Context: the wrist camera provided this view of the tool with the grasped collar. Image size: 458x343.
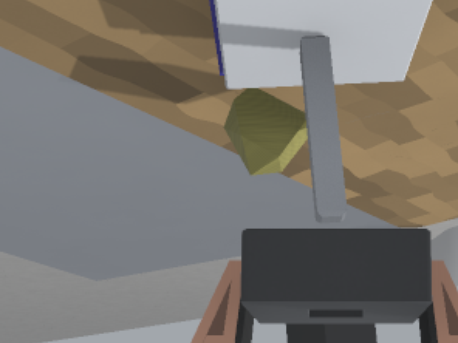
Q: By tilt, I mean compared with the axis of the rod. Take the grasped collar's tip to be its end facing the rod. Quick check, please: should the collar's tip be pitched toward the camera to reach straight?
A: No
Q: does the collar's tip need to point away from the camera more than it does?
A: yes
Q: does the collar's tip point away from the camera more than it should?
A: no
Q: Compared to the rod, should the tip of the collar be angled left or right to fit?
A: Left.
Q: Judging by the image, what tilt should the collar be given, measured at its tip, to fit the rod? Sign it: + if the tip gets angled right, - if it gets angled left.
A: -6°
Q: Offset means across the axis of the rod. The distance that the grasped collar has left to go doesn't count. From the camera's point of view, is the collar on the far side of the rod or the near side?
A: The near side
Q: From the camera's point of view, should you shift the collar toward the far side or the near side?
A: The far side
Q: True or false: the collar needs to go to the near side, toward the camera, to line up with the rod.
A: False
